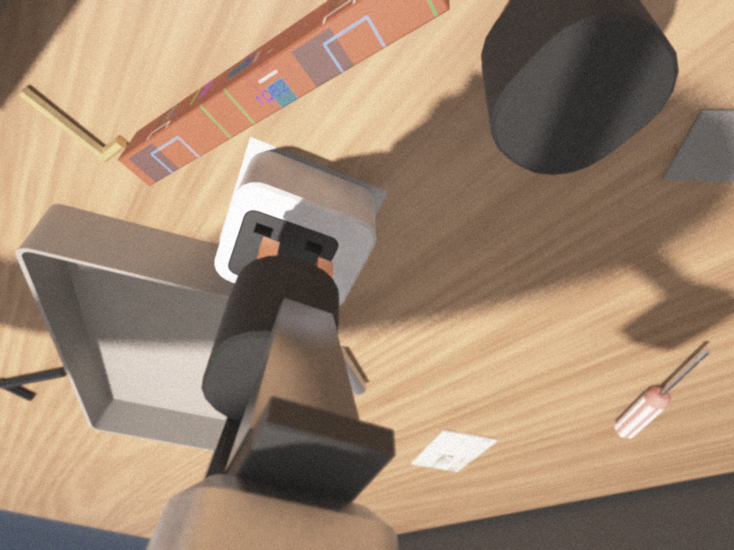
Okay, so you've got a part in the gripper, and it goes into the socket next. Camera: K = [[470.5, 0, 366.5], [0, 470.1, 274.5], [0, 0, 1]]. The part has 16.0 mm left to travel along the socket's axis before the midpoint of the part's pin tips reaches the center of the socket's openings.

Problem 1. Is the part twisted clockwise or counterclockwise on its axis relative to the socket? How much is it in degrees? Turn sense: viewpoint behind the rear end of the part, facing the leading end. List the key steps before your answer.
Across its leading end, its midline runs from (254, 258) to (322, 282)
Matched to the socket, that would run from (253, 259) to (322, 281)
So it's rolled about 2° clockwise
So: 2° clockwise
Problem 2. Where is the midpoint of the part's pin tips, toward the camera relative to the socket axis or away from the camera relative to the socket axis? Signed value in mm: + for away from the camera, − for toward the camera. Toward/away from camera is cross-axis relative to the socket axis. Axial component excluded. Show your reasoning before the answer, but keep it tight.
Leading end at (288, 270), socket at (282, 256)
Gap along the axis ≈ 16.0 mm
Pushed straight in, it lands at (293, 247)
Its miss has a component of 10.7 px toward the camera
Scale that way ≈ 1.91 px/mm
Offset = 10.7 / 1.91 = 5.6 mm
So: -5.6
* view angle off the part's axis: 38°
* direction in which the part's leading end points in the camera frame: [-0.02, -0.62, 0.79]
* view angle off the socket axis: 37°
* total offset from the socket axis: 6.8 mm
